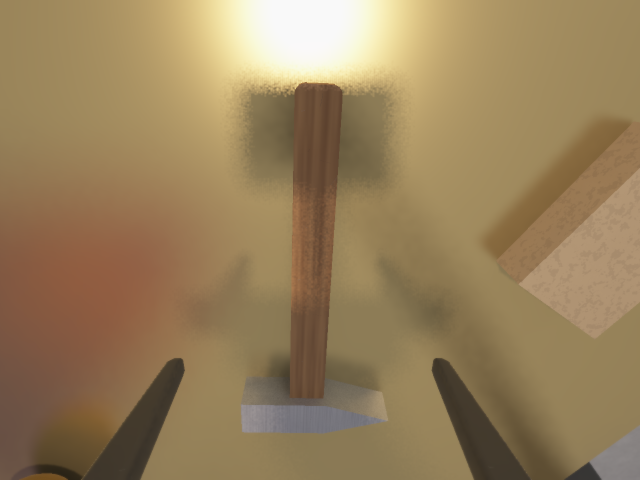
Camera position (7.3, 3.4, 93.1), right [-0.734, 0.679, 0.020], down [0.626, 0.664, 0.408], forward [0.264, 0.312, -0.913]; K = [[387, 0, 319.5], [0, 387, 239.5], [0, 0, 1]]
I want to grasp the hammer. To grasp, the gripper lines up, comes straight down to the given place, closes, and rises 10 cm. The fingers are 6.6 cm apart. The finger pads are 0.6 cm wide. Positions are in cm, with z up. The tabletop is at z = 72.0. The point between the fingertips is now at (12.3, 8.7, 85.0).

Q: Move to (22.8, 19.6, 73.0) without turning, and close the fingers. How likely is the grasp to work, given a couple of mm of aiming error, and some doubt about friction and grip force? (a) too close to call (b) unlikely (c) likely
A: b

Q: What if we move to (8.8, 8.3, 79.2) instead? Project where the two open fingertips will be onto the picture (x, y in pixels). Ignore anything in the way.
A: (282, 199) and (456, 201)

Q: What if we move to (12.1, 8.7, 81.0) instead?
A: (221, 283) and (405, 283)

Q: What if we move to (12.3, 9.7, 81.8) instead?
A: (234, 316) and (423, 317)

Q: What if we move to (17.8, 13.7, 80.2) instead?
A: (225, 417) and (369, 417)

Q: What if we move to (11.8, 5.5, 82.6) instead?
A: (136, 236) and (362, 238)

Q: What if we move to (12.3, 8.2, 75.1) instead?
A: (236, 218) and (370, 220)

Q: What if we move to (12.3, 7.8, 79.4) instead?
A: (211, 251) and (379, 252)
